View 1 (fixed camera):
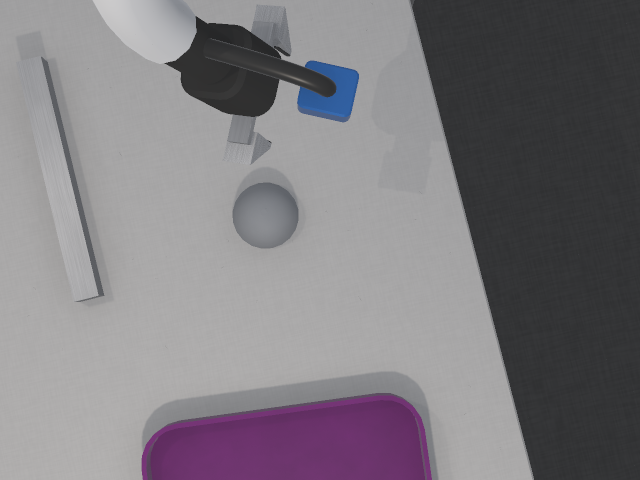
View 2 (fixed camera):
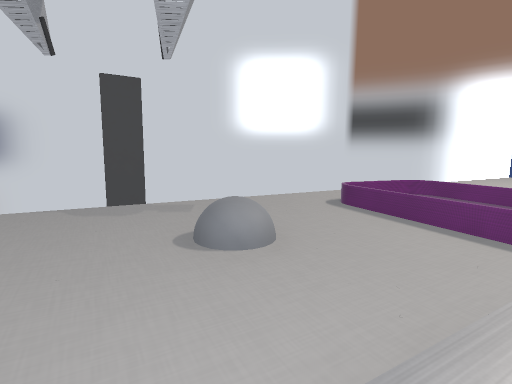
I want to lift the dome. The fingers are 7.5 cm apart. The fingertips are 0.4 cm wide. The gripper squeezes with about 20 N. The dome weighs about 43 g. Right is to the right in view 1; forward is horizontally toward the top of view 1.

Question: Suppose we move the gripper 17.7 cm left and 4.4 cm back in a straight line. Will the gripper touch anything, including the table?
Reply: No
